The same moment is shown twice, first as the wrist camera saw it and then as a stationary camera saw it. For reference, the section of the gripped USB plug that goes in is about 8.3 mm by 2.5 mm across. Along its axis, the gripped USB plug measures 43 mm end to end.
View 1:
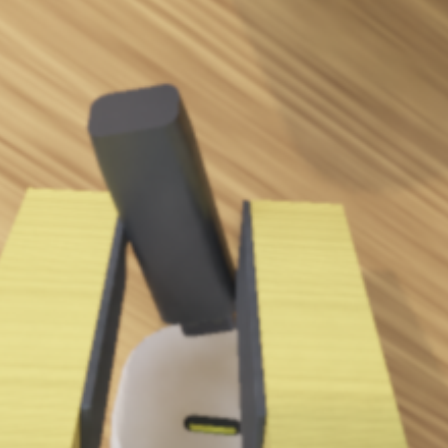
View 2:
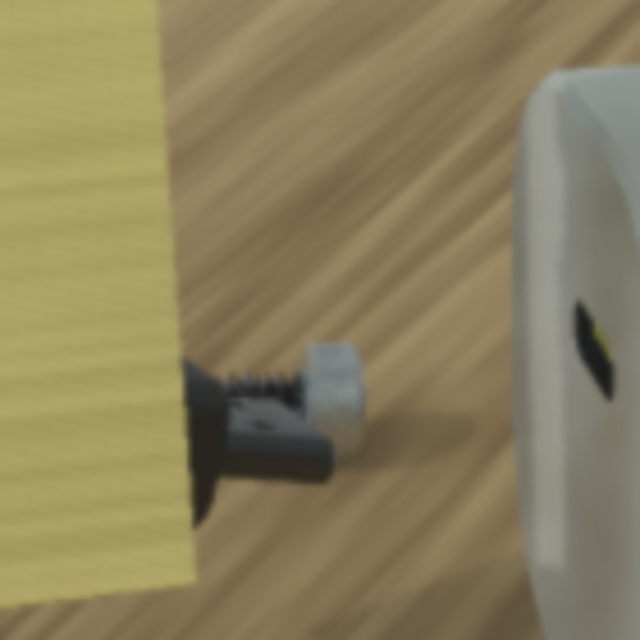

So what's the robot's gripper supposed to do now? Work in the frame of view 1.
Tilt the gripped USB plug's tail end 14° to the right and 15° away from the viewer, pivoting on its tip. Roll it 4° clockwise, as seen from its tail end. Move the gripped USB plug 1.5 mm to the right and 3.1 mm toward the viewer. Then push it straight in.
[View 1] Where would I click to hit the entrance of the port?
(212, 425)
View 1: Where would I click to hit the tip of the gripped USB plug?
(210, 328)
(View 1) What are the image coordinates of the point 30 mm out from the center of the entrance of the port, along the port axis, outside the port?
(226, 260)
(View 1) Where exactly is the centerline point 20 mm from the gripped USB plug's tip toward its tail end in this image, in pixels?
(179, 239)
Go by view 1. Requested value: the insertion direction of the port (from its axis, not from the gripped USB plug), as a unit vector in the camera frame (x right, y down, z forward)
[-0.06, 0.92, 0.38]
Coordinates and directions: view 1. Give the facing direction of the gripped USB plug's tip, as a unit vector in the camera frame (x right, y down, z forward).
[0.19, 0.78, 0.59]
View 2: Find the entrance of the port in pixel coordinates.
(593, 350)
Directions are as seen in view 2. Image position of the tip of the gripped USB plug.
(302, 443)
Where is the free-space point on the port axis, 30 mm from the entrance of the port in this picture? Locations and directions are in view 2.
(8, 400)
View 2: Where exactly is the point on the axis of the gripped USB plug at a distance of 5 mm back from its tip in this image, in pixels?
(214, 436)
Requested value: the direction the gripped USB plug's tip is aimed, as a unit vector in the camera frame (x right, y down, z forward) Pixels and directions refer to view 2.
[0.85, 0.12, 0.51]
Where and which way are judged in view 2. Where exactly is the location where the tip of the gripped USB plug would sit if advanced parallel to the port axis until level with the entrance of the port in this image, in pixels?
(600, 417)
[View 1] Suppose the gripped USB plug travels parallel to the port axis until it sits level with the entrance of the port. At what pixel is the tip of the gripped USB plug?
(204, 407)
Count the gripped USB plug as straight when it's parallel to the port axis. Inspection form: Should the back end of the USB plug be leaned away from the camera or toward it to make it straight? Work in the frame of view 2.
The back end should be leaned 19° away from the camera.
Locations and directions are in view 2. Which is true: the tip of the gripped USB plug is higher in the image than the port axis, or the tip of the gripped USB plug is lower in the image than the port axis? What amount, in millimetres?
3.4 mm lower
